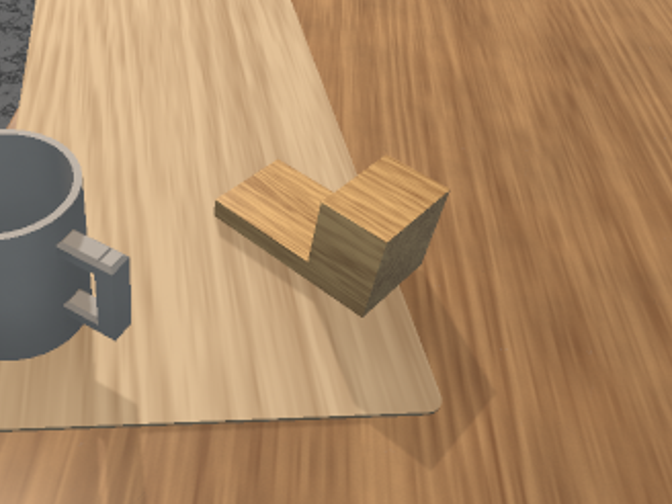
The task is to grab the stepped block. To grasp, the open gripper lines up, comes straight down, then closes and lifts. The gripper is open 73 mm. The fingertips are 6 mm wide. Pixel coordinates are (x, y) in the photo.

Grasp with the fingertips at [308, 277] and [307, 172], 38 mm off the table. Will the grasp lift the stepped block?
No.
